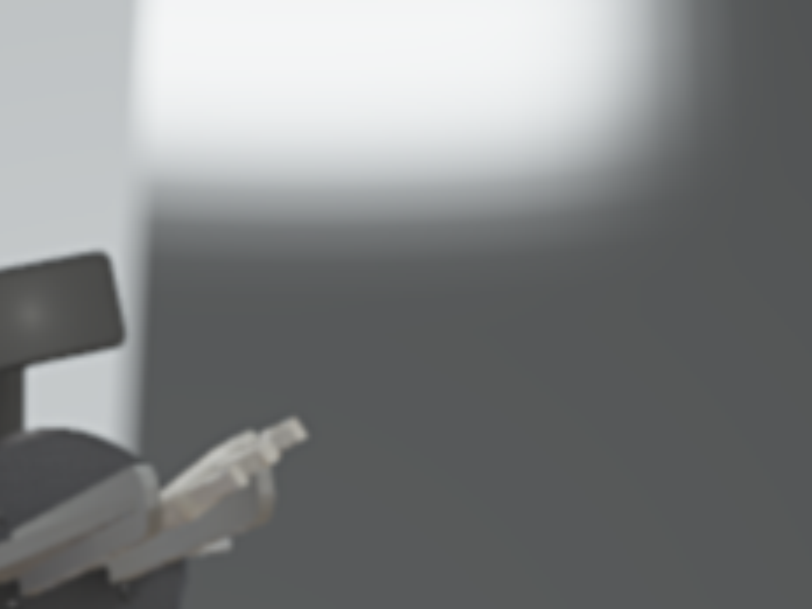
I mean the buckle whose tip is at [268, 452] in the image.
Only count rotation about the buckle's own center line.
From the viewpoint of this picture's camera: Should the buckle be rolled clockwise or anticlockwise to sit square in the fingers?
Clockwise
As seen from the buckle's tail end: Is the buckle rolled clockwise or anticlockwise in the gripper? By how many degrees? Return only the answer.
Clockwise, 28.9°
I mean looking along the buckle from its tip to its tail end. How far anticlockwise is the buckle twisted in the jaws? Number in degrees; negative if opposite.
28.9
